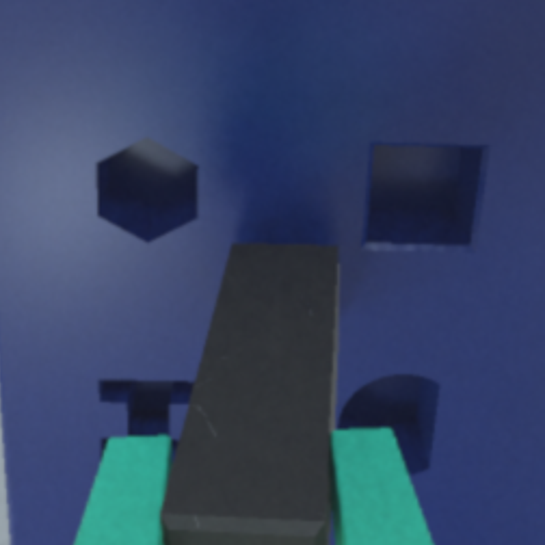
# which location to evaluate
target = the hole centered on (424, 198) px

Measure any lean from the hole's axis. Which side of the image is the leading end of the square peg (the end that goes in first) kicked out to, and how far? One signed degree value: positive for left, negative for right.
-7°

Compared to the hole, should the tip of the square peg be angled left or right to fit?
Left.

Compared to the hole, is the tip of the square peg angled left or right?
Right.

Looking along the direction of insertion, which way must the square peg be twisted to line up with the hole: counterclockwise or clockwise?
clockwise

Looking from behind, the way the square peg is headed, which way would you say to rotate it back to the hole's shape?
Clockwise.

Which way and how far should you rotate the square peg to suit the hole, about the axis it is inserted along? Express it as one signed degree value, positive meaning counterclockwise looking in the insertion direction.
-4°

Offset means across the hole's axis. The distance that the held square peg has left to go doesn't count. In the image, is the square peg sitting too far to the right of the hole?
No

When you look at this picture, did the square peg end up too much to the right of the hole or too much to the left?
left

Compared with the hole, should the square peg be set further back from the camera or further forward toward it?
Further forward
